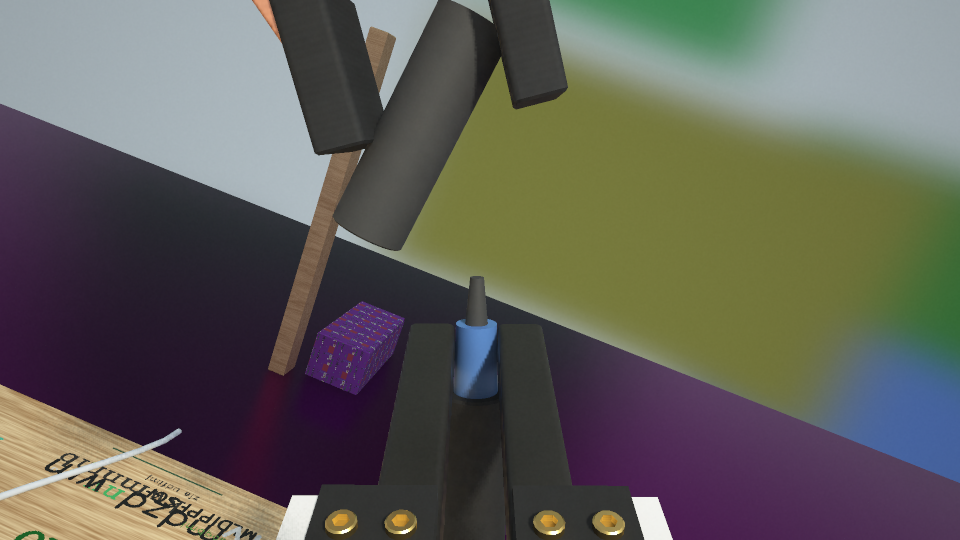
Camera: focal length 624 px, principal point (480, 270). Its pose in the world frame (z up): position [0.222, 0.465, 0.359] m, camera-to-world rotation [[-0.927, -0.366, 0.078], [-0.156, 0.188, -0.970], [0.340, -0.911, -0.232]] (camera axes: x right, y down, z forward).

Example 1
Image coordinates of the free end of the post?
(477, 277)
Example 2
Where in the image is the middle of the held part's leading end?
(366, 233)
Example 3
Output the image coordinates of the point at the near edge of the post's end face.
(477, 278)
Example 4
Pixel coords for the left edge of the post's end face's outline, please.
(470, 277)
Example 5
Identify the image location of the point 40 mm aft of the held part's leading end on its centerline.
(464, 39)
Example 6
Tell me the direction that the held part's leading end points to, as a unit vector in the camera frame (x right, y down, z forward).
[-0.47, 0.87, 0.16]
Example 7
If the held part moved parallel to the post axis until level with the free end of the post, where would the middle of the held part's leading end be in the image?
(368, 299)
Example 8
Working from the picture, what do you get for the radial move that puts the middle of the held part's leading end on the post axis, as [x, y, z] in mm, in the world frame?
[-16.4, -25.3, 5.7]
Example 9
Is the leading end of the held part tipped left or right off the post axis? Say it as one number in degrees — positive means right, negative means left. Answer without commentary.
-27.3
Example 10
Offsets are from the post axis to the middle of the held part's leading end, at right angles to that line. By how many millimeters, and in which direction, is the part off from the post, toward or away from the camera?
20 mm toward the camera
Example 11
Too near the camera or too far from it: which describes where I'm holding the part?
Too near the camera.
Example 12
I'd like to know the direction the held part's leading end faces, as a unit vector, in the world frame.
[0.13, 0.08, -0.99]
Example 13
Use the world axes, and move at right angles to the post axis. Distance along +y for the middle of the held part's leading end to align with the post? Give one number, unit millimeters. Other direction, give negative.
-25
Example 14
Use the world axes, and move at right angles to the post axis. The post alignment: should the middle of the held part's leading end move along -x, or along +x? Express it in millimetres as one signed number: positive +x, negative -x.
-16
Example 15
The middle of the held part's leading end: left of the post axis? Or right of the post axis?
Left
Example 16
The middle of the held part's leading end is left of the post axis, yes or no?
Yes
